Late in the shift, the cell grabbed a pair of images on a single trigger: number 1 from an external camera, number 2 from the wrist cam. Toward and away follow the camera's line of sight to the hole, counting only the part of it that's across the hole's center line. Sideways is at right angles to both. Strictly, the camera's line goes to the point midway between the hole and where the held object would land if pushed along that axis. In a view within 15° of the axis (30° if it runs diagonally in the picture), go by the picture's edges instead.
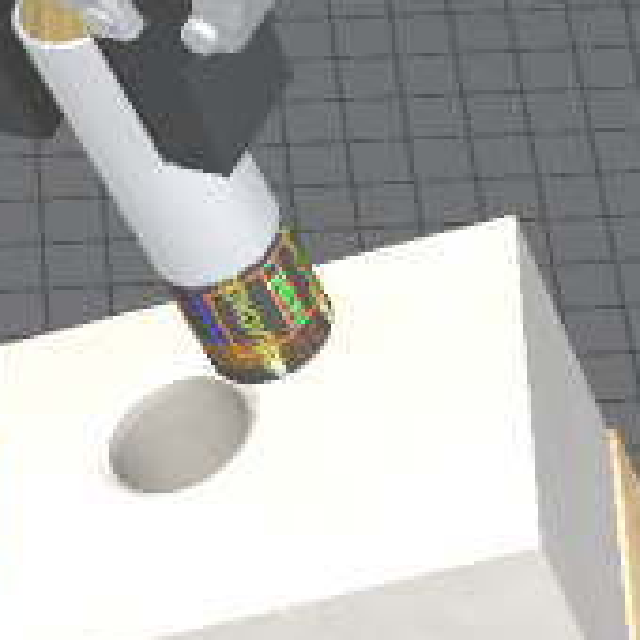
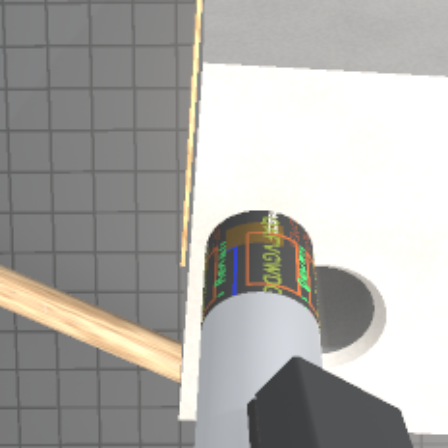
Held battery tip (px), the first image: (272, 335)
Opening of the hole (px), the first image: (174, 425)
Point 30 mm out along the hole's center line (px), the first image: (92, 280)
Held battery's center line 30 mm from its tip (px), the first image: (187, 185)
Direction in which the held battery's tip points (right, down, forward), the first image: [0.32, 0.63, 0.71]
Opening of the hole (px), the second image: (317, 318)
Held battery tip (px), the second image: (259, 251)
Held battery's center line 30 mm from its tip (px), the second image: (260, 383)
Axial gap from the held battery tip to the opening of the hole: 0.5 mm
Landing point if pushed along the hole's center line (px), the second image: (259, 249)
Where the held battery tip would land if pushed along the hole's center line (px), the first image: (273, 337)

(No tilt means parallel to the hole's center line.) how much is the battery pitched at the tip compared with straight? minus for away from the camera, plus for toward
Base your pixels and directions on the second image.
+2°

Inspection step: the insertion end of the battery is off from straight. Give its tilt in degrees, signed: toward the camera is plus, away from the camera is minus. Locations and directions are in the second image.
2°

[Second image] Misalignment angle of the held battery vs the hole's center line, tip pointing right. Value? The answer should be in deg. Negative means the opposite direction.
2

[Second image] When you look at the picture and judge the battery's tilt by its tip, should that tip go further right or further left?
The tip should go further left.

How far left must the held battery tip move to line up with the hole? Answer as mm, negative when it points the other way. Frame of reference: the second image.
-9.0

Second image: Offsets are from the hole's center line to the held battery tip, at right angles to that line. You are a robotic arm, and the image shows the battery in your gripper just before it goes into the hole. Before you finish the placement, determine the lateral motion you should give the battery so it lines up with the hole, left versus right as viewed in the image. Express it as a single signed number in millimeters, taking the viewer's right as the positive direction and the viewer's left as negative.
+9.0 mm

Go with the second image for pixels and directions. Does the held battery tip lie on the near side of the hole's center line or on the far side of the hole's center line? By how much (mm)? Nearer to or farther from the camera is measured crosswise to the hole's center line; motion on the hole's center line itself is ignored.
Near side, 16.2 mm

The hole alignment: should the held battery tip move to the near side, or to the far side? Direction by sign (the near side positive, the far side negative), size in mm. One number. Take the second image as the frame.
-16.2
